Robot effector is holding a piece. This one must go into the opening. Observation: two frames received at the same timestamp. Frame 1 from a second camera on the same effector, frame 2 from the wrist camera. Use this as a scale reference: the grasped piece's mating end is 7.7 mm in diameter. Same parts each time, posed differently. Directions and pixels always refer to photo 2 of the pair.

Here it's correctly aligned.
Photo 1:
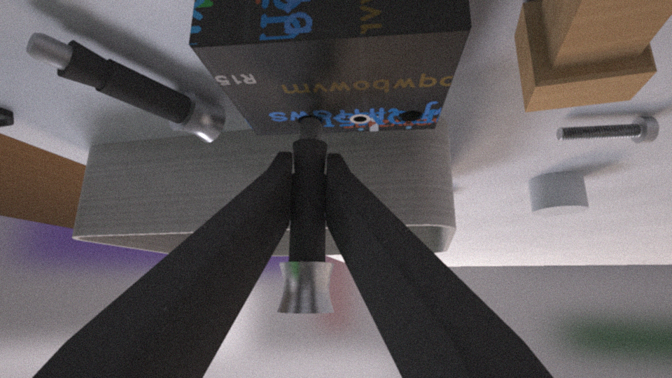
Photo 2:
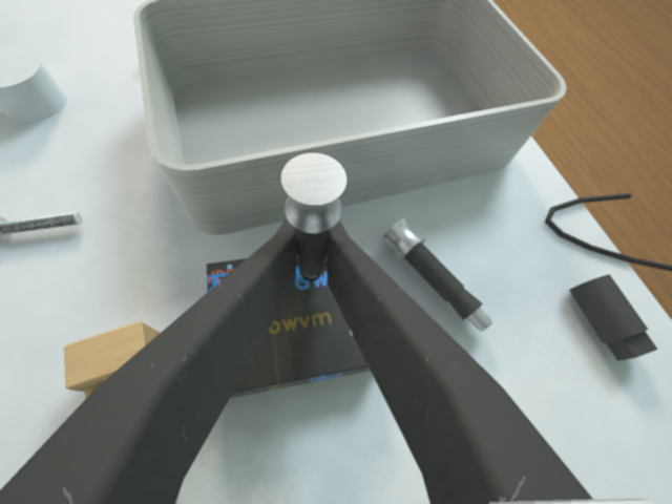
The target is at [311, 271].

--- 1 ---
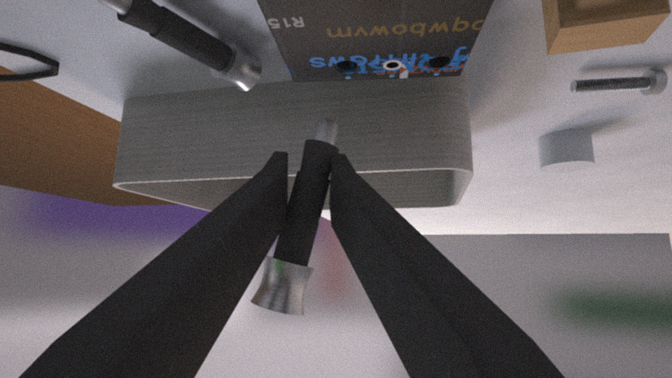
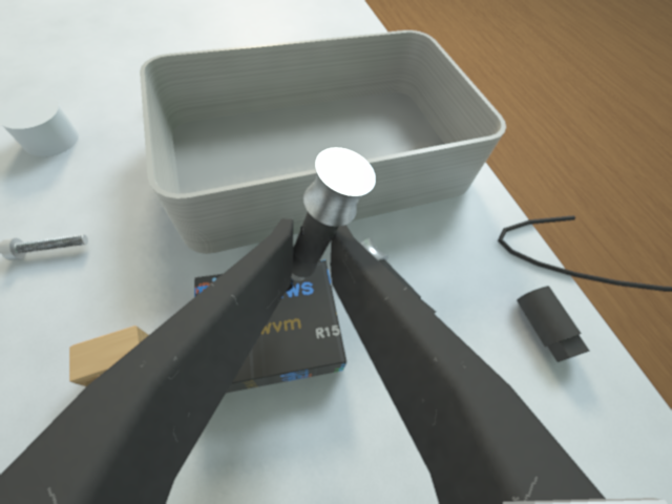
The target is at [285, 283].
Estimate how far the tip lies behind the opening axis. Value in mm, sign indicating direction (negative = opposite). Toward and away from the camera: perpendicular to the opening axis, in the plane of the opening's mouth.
-7.8
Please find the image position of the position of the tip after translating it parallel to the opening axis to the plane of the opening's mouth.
[298, 297]

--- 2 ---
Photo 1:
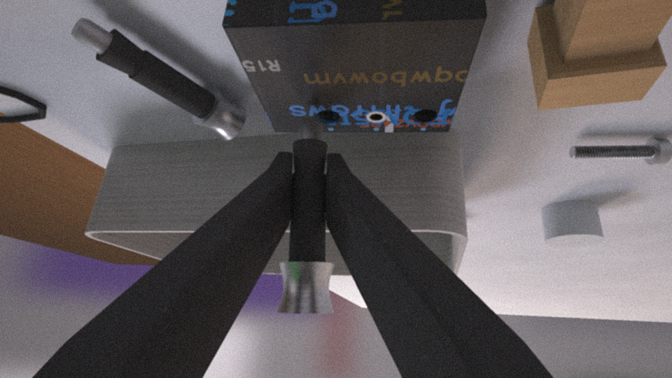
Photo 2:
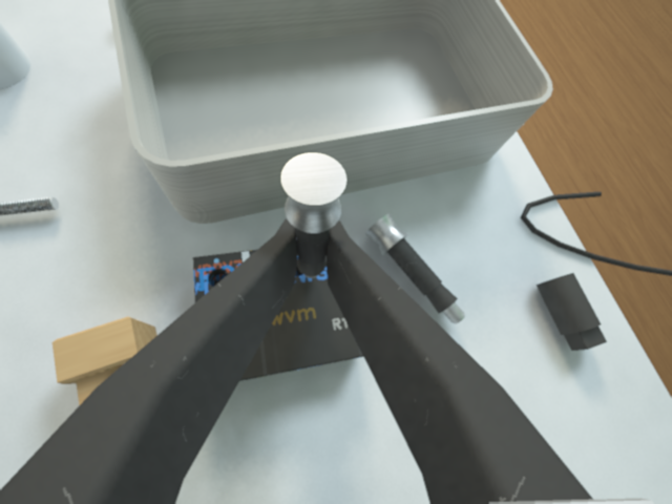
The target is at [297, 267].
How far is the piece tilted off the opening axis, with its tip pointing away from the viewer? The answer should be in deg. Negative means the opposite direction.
-5.5
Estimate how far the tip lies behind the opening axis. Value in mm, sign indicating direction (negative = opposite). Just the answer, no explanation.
-2.2
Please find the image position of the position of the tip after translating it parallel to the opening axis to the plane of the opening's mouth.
[310, 274]

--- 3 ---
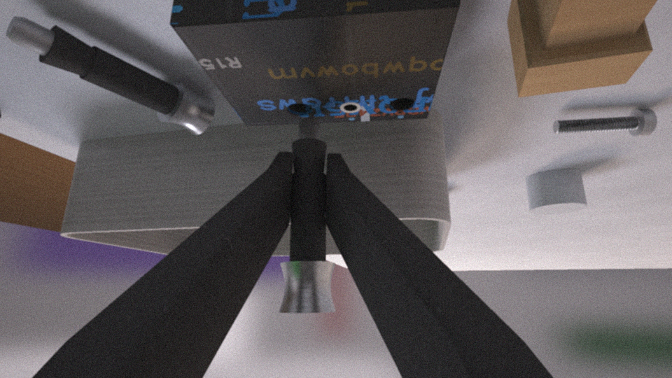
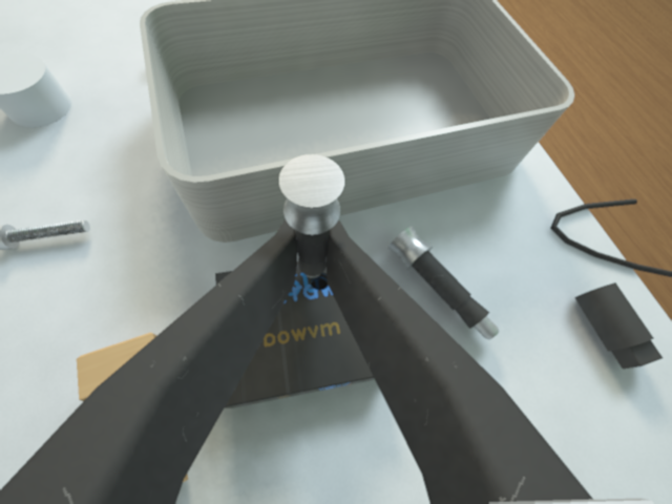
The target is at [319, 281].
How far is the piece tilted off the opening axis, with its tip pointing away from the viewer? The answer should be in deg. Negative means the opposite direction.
0.0
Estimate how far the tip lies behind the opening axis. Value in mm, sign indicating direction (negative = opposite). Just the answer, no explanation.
3.5
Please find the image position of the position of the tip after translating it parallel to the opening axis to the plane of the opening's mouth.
[312, 272]

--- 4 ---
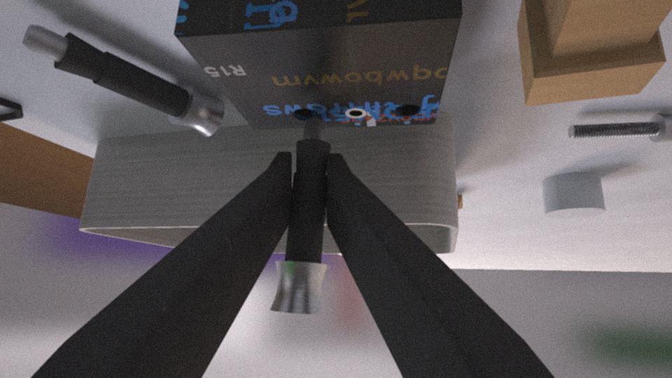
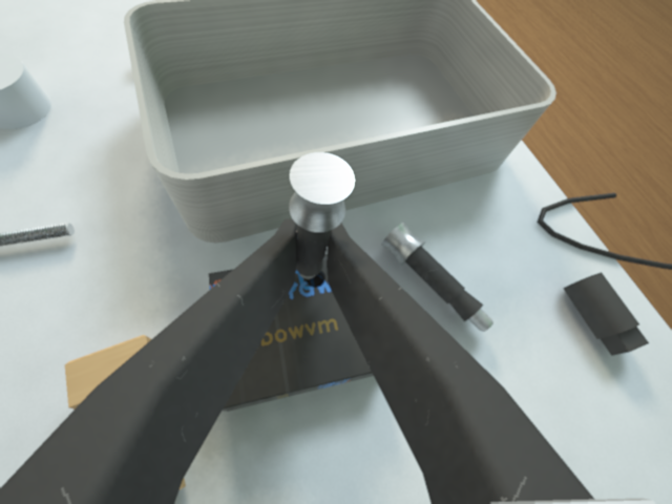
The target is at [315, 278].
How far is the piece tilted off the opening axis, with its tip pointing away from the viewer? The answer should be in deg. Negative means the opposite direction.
-0.5
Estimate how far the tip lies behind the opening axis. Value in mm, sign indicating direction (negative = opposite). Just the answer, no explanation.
2.2
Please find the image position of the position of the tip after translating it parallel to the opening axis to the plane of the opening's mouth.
[307, 272]
